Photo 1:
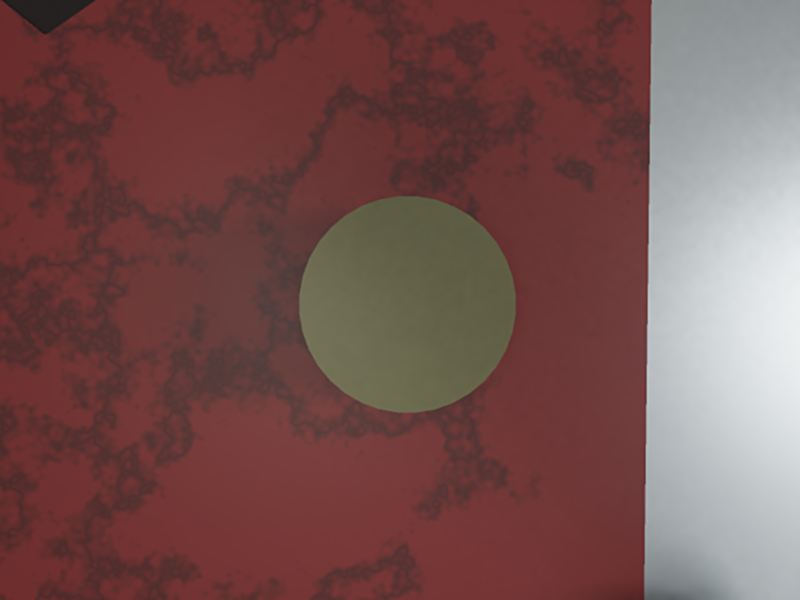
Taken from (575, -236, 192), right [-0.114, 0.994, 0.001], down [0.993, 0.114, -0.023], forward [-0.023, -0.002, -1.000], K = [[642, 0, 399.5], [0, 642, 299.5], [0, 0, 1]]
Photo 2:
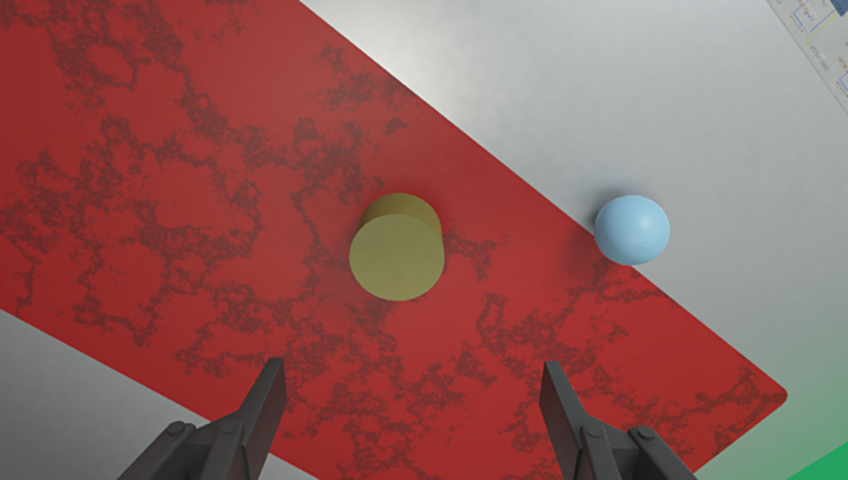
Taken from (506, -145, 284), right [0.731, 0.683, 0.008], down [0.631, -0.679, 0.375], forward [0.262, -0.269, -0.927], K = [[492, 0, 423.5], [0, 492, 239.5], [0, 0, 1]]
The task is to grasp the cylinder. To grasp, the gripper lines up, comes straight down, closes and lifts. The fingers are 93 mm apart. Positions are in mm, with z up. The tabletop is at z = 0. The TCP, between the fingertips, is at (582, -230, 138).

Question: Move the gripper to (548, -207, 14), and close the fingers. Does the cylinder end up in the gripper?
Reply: No.

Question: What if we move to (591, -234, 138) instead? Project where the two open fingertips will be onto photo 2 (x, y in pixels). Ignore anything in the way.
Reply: (297, 398) and (549, 400)

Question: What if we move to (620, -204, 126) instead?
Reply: (411, 374) and (649, 376)

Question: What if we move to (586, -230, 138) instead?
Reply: (293, 385) and (548, 388)

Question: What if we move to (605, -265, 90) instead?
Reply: (304, 387) and (496, 389)

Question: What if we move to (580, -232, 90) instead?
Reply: (305, 311) and (510, 314)

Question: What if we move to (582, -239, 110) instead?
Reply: (290, 349) and (511, 352)

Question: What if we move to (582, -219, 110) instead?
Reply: (320, 319) and (547, 323)
